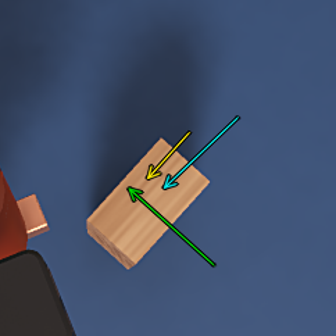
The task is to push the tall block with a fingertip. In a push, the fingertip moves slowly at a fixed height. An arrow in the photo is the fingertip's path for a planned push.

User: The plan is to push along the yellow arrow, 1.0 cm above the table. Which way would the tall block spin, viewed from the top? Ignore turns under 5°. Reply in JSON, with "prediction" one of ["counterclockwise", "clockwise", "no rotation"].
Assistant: {"prediction": "counterclockwise"}
